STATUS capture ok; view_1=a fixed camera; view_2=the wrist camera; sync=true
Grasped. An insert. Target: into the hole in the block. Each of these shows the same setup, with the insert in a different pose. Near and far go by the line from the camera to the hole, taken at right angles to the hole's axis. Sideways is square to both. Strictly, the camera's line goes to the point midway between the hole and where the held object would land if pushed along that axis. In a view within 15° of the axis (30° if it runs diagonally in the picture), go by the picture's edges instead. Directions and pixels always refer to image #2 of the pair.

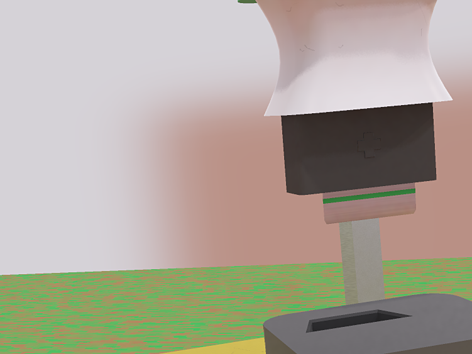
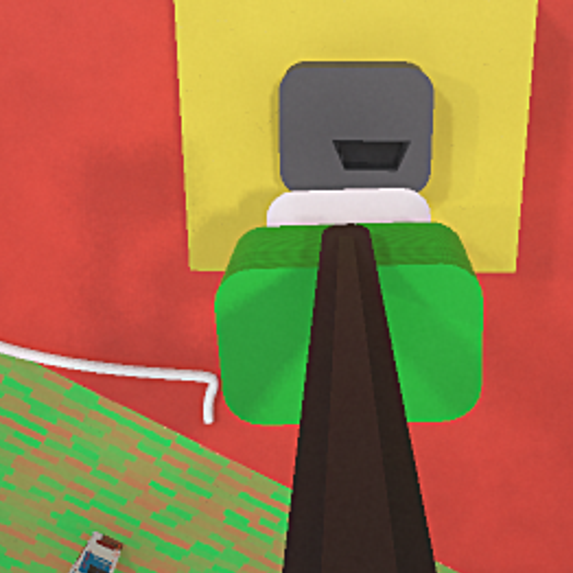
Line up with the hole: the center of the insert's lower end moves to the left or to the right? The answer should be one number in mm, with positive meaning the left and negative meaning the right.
-10.4
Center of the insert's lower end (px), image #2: [348, 202]

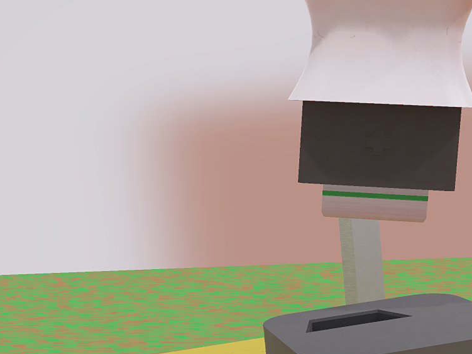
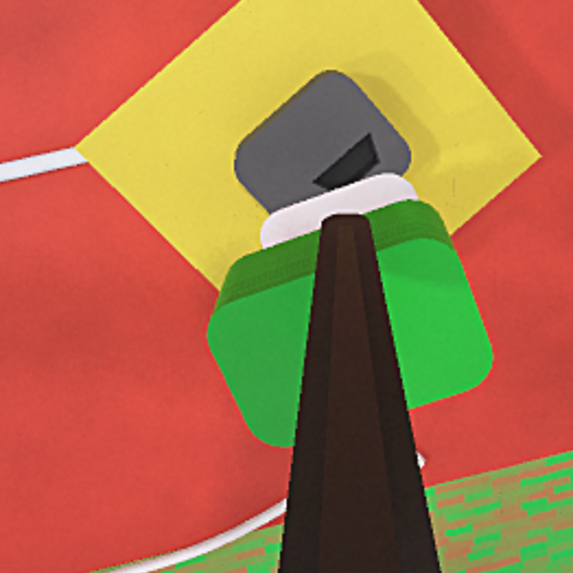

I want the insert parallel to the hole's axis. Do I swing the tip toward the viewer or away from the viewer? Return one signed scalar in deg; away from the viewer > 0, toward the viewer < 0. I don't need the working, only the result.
0

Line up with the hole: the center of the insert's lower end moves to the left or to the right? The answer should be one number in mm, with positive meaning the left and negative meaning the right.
-8.2
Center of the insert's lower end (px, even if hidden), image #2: [344, 202]

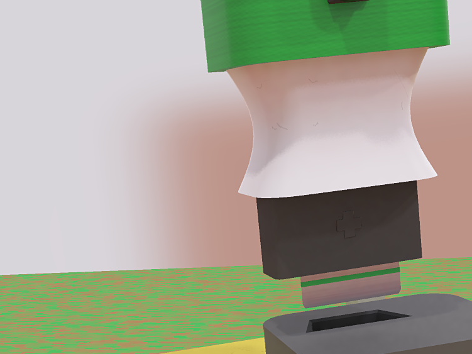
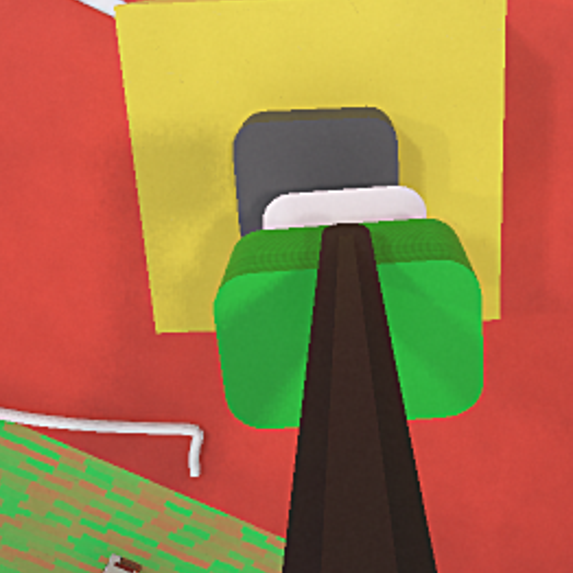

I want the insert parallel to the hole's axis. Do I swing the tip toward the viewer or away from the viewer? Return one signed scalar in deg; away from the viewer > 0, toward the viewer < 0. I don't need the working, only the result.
0

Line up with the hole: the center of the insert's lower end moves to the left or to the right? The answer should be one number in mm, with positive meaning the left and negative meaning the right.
3.4
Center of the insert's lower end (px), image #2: [344, 202]
